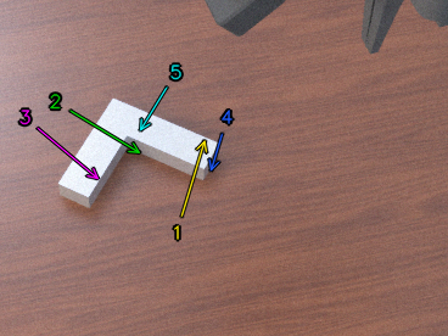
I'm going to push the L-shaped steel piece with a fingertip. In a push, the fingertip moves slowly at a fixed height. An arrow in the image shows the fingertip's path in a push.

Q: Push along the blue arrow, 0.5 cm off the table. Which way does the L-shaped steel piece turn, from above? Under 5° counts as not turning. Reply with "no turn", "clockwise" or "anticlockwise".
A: clockwise

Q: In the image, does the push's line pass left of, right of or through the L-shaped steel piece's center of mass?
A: Right of it

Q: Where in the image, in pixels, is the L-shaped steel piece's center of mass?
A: (132, 149)

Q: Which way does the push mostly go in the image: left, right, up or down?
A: down

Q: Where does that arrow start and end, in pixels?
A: From (222, 133) to (211, 170)
